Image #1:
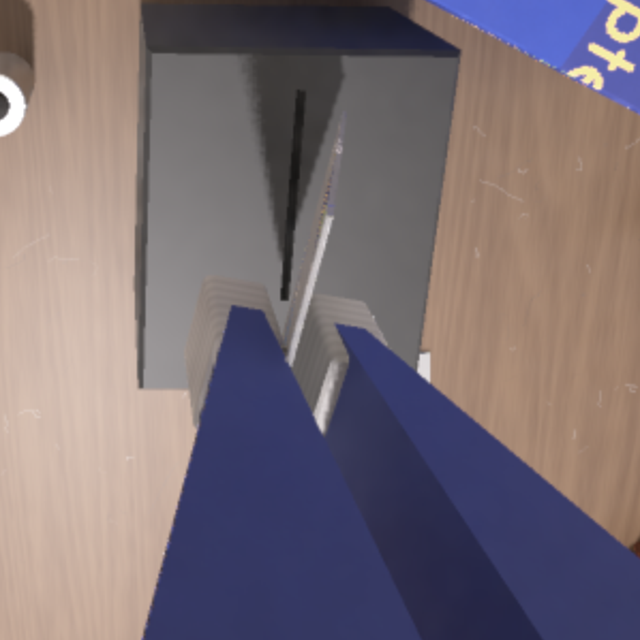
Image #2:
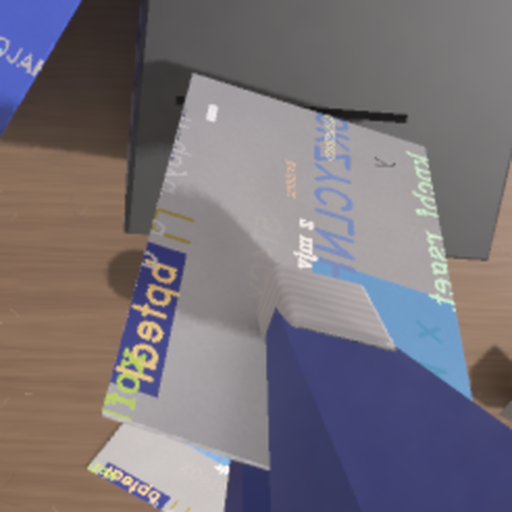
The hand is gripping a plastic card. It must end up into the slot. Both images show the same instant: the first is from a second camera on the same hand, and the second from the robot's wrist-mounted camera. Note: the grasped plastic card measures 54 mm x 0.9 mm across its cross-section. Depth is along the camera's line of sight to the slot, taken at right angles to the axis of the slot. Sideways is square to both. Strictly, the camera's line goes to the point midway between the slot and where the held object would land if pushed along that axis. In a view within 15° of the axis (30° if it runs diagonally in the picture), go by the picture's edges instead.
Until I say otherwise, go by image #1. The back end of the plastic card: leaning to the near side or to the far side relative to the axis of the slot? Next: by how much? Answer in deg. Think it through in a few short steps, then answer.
Tip at [314, 223]
50 mm back along its center line: [297, 306]
If it were straight, that would be at [387, 362]
The difference has a component of 75.4 px to the near side
At about 5.14 px/mm, that's 75.4 / 5.14 = 14.7 mm
Its back end leans asin(14.7 / 50) = 17° that way, so its tip points to the far side
=> 17 degrees to the near side
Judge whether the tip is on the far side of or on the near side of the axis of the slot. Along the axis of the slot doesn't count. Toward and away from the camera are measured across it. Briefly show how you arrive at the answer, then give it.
Image #1: tip at [314, 223], slot at [292, 199]
Image #2: tip at [307, 110], slot at [291, 109]
Let g be the gap along the axis, d the offset away from image #1's camera, and s the offset to the right in image #1
s ≈ 2.0 mm
In image #1 it looks 6.8 mm out along the axis: 0.47 g + 0.88 d - 0.01 s = 6.8
In image #2 it looks 2.8 mm across the axis (right is positive): 0.99 d + 0.16 s = 2.8
Solving: g = 9.8 mm, d = 2.5 mm
=> far side
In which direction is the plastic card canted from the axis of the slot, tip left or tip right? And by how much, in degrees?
11 degrees right
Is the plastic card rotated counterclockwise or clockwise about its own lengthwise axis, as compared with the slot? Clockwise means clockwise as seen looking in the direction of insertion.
clockwise
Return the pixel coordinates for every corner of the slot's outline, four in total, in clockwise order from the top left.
[296, 90], [306, 90], [289, 300], [279, 300]
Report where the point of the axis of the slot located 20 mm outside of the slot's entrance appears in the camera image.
[312, 240]
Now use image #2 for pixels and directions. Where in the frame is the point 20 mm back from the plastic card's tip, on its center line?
[306, 166]
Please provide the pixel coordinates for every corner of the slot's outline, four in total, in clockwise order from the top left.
[176, 95], [407, 114], [405, 123], [175, 105]
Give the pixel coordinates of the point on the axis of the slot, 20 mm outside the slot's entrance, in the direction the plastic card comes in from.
[309, 138]
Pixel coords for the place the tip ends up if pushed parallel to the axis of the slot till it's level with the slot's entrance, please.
[298, 98]
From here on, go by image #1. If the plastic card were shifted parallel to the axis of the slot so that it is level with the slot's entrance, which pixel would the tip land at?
[304, 204]
